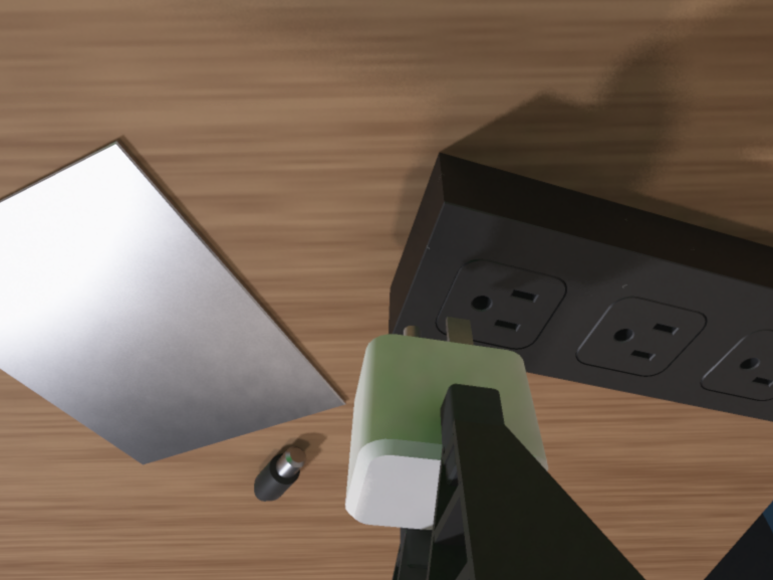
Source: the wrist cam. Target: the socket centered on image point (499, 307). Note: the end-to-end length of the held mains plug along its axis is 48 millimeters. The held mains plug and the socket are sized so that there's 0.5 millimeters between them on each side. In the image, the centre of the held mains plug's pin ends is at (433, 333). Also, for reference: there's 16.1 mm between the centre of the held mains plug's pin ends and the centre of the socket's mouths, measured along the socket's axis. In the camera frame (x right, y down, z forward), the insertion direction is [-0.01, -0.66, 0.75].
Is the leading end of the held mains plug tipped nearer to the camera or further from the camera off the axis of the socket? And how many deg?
further, 1 degree

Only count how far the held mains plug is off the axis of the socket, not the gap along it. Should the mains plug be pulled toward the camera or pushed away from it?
pushed

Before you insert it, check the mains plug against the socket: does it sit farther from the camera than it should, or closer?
Closer

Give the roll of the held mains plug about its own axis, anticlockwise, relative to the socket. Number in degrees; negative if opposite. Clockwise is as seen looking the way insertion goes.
5

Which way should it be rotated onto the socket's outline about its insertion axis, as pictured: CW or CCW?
CW

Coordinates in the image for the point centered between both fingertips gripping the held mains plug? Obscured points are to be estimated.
(443, 455)

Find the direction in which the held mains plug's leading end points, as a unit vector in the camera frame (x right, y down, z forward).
[-0.02, -0.64, 0.76]

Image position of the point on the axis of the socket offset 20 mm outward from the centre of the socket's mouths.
(509, 357)

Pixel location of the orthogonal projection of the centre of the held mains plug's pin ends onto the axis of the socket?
(507, 346)

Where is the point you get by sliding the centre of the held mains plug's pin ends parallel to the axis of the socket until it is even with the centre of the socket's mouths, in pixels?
(431, 294)

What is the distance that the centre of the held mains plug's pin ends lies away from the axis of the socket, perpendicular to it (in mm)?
21.5 mm

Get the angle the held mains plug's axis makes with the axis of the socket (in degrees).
1 degree
